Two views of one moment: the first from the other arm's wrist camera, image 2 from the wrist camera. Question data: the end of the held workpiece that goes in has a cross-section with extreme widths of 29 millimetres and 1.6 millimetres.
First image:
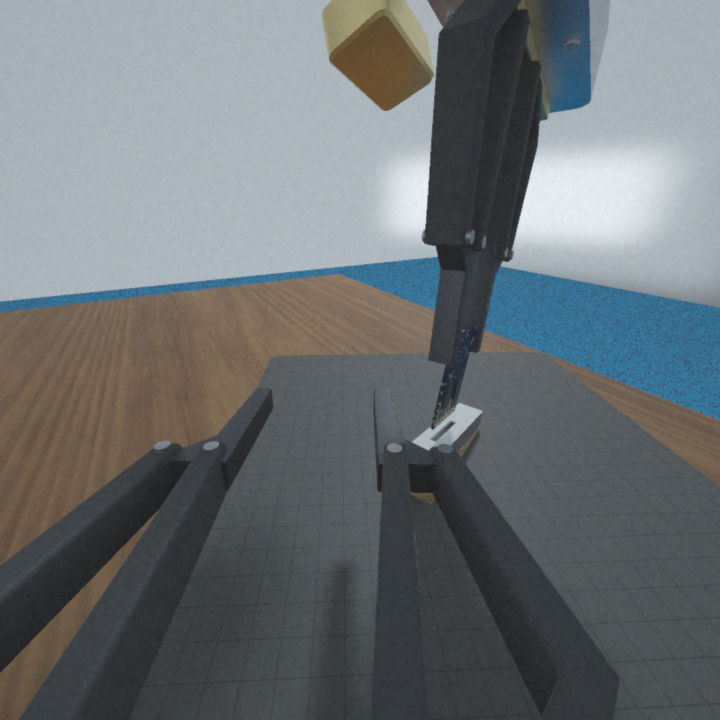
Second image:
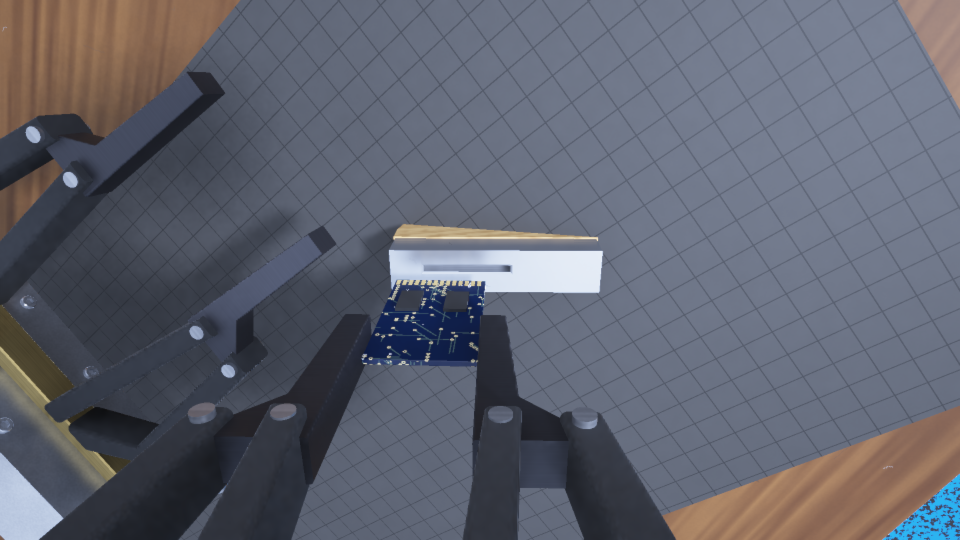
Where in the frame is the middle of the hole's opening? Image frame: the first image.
(444, 430)
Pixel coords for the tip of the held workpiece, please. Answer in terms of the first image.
(443, 419)
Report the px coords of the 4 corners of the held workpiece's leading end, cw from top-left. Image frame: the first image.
(430, 428), (451, 409), (454, 411), (433, 430)
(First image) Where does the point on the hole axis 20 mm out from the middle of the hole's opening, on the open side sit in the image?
(451, 395)
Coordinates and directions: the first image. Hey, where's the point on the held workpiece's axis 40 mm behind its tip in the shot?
(462, 343)
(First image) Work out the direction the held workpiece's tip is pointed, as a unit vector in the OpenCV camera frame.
[-0.13, 0.94, 0.32]
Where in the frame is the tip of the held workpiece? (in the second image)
(441, 282)
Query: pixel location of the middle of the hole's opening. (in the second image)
(466, 269)
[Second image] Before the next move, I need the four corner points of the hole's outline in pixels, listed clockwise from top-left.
(423, 266), (510, 266), (510, 272), (423, 272)
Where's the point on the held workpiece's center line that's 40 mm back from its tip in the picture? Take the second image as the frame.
(423, 348)
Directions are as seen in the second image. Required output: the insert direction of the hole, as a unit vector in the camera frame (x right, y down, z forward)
[0.03, -0.38, 0.92]
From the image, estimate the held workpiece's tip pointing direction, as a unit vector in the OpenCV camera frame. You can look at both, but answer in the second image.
[0.05, -0.41, 0.91]
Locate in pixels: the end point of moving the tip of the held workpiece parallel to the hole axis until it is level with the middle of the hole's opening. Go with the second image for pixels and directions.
(443, 271)
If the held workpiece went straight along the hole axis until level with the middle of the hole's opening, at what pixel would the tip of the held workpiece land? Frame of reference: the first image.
(439, 435)
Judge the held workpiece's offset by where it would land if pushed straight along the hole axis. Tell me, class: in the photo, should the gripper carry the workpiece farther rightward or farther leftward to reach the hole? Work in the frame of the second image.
It should carry it farther rightward.
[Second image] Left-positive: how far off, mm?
7.6 mm
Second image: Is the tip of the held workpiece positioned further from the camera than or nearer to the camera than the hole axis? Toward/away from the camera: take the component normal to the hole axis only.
further
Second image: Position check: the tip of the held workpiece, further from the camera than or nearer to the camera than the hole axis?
further
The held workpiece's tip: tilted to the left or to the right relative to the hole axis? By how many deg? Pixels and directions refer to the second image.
right, 1°
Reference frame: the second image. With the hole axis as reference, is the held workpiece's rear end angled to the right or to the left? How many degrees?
left, 1°
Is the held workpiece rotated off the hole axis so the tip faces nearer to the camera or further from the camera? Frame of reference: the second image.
nearer
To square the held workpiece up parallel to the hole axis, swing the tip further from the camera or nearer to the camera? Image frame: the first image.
nearer
